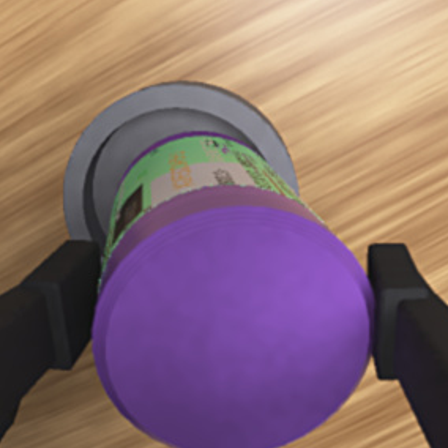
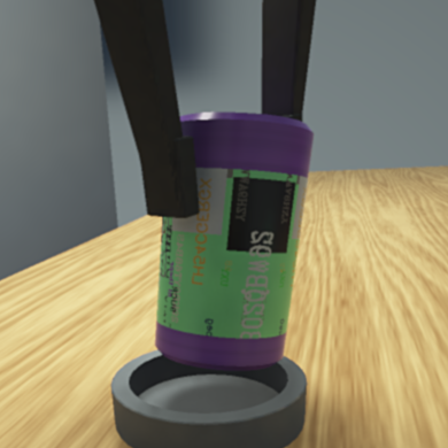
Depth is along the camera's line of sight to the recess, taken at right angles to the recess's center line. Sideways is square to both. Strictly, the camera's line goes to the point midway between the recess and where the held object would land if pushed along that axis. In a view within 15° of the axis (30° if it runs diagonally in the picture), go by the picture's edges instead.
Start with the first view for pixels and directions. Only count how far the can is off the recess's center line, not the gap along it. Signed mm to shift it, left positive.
5.4 mm

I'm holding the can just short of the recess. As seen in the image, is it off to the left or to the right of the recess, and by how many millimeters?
To the right, 5.4 mm

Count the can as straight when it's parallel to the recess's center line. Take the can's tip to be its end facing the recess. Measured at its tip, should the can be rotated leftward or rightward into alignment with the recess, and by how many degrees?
Rightward, 9°

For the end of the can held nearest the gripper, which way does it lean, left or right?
right

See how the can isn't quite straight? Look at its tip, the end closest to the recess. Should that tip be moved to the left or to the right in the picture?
Right

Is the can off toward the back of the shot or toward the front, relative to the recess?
Toward the front
